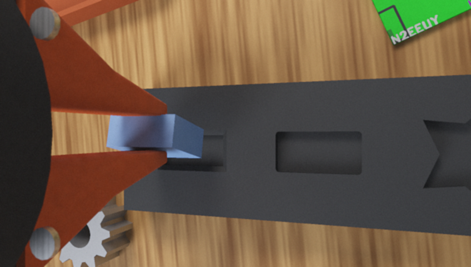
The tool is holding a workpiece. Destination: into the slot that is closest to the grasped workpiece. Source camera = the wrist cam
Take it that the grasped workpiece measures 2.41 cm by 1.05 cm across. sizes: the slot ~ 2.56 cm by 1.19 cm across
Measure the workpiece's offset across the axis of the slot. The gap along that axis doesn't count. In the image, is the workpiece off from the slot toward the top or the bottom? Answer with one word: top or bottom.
top

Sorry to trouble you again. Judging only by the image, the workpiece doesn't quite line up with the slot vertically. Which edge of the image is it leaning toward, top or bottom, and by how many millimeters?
Top, 3.1 mm

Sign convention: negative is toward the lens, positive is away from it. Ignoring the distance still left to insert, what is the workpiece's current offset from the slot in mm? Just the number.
3.3

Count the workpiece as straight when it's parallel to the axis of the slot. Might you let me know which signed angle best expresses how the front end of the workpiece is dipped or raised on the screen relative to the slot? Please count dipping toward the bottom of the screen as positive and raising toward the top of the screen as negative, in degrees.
+12°
